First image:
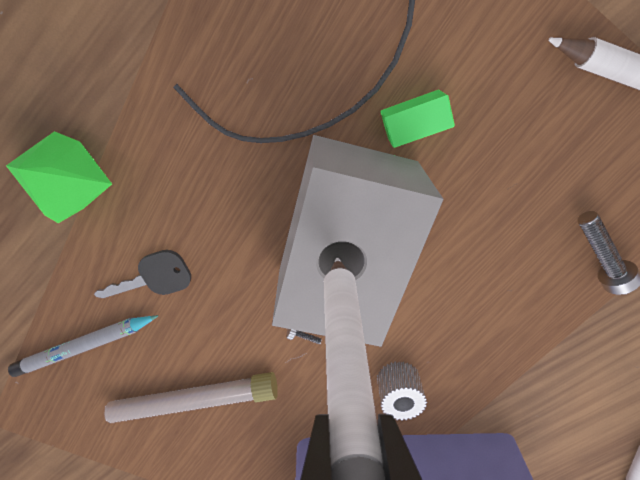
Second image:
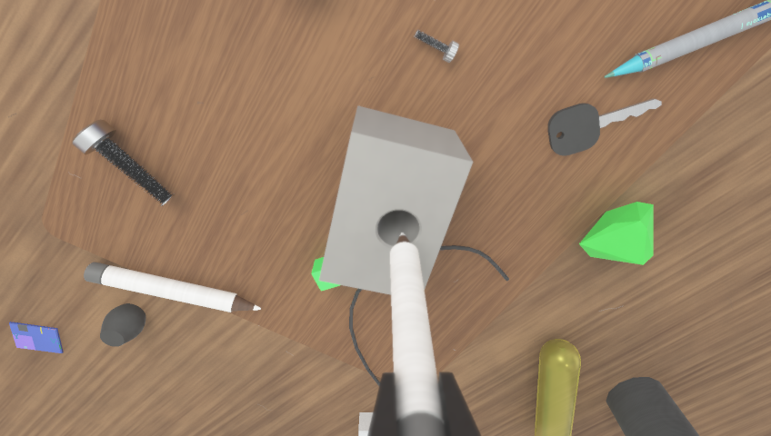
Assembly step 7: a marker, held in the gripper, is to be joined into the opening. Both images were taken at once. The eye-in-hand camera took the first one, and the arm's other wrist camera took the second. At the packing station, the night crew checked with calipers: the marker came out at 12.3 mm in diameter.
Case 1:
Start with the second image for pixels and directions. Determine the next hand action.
It's lined up and straight, so guide it straight in.
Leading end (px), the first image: (337,259)
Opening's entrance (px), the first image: (341,262)
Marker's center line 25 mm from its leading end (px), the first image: (340,293)
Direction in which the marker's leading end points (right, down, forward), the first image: [-0.01, -0.47, 0.88]
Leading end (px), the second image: (402,233)
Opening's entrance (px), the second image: (398,229)
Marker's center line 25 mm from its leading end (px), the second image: (405,264)
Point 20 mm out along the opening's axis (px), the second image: (400,253)
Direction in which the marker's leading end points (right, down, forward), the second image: [-0.01, -0.47, 0.88]
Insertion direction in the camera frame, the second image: [-0.01, -0.47, 0.88]
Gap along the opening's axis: 0.1 mm
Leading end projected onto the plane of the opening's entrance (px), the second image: (402,233)
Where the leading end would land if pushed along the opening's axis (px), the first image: (337,259)
